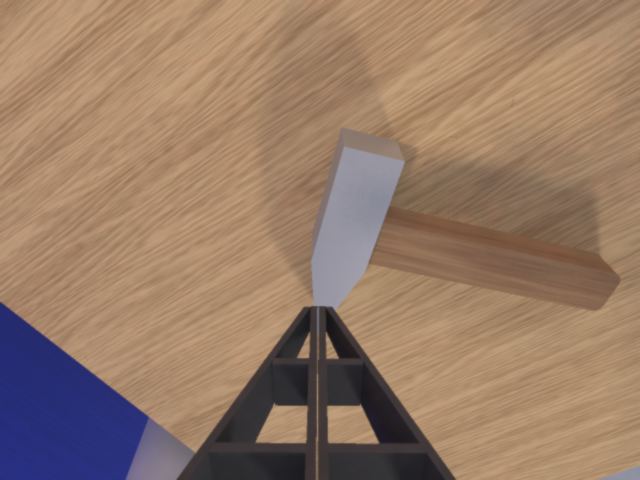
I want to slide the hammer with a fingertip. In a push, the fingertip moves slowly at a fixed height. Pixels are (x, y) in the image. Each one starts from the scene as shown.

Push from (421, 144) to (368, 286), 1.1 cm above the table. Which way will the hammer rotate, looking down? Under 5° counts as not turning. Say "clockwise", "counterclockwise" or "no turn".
clockwise

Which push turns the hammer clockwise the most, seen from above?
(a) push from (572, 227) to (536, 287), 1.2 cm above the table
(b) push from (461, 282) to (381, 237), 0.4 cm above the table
(a)

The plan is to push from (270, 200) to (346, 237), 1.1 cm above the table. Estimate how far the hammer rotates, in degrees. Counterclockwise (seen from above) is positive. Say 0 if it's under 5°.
17

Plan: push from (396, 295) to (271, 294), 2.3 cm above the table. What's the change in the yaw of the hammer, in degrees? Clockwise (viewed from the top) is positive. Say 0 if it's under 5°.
30

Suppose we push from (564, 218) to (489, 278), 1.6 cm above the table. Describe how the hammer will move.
It slides, and turns clockwise by about 20° (seen from above).
